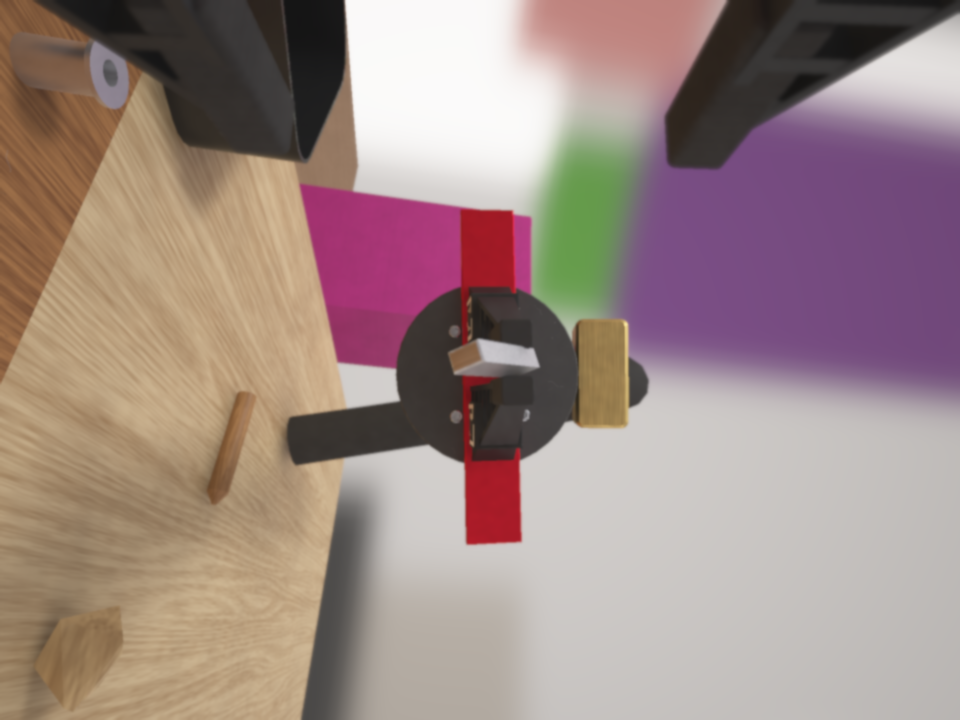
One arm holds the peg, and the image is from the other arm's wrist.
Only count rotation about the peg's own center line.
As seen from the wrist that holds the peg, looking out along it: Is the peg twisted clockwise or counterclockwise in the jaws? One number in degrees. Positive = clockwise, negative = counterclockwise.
18
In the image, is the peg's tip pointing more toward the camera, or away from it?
Toward
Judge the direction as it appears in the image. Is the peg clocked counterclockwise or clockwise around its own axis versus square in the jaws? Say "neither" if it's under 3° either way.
Counterclockwise
